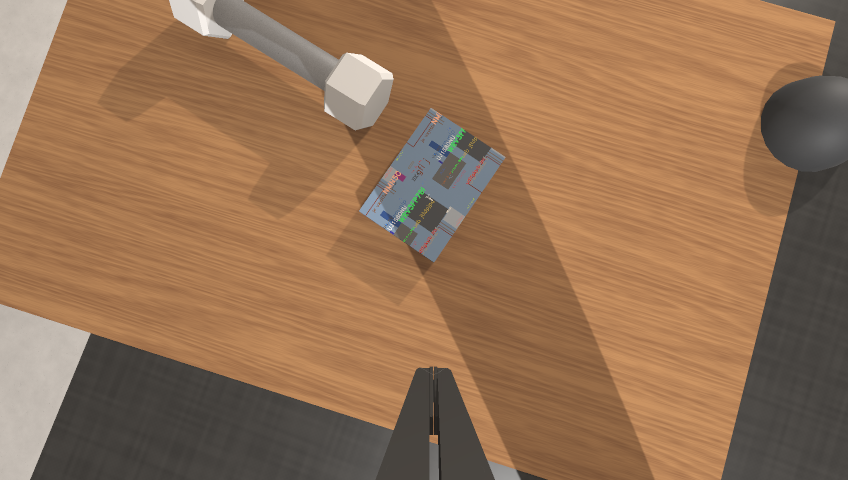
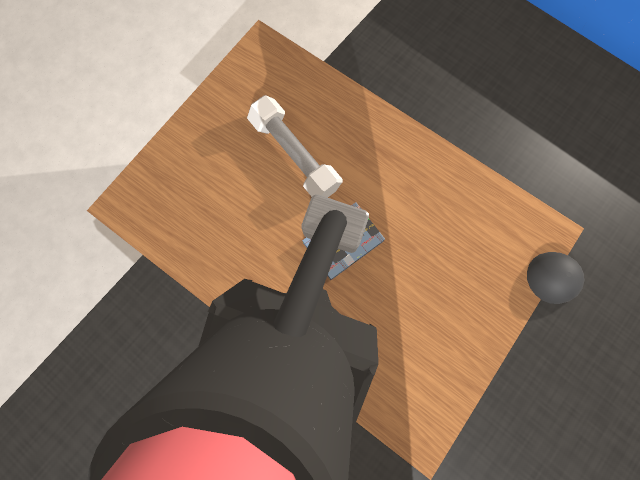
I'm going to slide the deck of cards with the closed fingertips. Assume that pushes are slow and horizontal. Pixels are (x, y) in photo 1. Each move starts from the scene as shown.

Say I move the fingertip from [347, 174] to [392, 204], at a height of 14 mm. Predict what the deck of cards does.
It slides, and turns counterclockwise by about 20° (seen from above).

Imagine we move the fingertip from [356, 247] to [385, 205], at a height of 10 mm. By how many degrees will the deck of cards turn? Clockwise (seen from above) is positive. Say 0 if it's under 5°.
8

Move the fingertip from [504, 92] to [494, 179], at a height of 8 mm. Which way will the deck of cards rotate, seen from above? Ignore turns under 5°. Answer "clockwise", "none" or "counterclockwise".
clockwise

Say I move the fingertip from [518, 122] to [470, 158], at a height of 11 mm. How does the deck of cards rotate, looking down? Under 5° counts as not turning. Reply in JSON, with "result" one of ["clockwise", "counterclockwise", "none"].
{"result": "none"}

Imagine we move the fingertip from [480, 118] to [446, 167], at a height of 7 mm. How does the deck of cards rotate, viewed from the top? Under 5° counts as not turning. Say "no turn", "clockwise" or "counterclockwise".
no turn

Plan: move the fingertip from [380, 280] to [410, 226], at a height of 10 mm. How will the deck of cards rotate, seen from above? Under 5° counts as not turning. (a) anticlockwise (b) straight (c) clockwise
b
